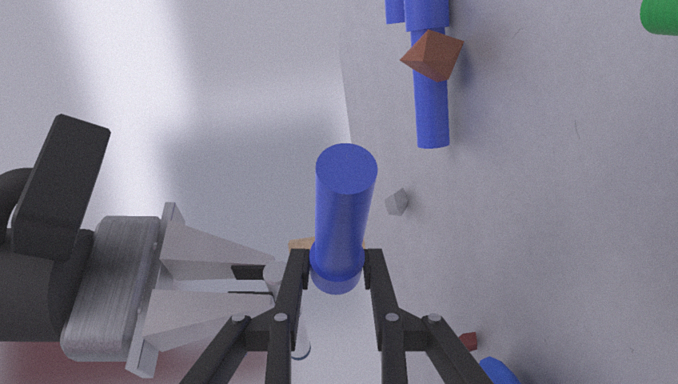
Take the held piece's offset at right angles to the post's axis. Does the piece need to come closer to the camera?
No.

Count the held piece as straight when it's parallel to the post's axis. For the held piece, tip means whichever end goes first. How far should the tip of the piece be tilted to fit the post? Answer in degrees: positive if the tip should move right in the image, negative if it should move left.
+2°

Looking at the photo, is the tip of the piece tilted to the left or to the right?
To the left.

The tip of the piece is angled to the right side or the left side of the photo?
It is angled to the left side.

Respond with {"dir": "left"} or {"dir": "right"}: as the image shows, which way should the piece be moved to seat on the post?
{"dir": "left"}

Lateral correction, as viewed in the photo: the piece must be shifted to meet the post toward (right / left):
Left

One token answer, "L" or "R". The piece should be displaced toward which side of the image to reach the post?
L
